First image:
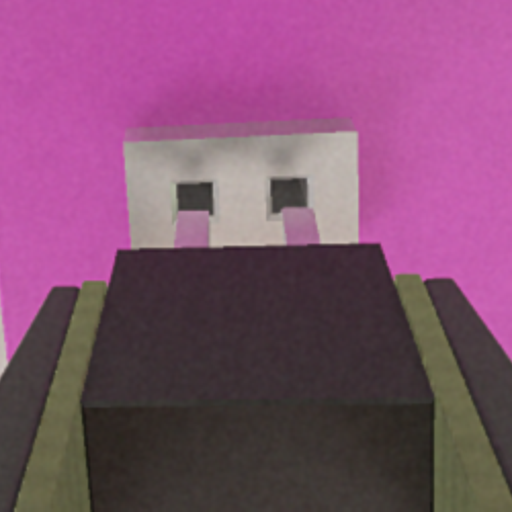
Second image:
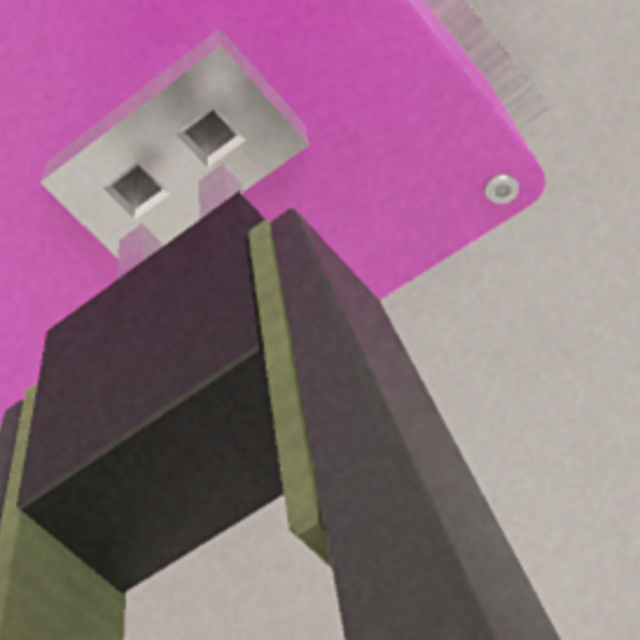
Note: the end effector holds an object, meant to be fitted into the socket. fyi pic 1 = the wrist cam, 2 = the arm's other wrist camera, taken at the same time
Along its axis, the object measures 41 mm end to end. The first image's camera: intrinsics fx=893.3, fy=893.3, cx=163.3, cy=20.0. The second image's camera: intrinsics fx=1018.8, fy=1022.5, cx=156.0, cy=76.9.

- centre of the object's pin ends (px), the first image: (245, 223)
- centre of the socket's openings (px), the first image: (242, 200)
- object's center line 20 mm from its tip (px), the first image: (250, 320)
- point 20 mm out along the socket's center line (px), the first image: (252, 282)
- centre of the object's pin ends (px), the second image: (179, 212)
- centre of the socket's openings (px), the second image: (173, 163)
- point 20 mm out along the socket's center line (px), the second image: (168, 258)
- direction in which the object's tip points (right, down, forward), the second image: [0.01, -0.40, 0.92]
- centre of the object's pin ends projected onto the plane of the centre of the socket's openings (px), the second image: (181, 171)
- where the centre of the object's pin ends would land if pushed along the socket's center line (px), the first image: (241, 189)
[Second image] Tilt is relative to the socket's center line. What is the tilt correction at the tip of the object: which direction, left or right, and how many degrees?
Right, 1.6°
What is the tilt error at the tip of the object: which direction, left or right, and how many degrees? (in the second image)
Left, 1.6°
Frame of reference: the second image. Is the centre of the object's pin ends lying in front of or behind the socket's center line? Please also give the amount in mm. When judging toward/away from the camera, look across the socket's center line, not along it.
1.0 mm behind
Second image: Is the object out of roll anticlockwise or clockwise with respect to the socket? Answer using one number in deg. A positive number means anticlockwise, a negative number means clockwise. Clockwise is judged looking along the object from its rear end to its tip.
0.0
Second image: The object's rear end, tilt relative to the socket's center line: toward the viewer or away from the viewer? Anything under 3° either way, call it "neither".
neither
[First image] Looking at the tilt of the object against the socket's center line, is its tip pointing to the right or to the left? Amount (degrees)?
2.0° right
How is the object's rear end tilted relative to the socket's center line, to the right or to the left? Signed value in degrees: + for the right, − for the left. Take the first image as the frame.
-2.0
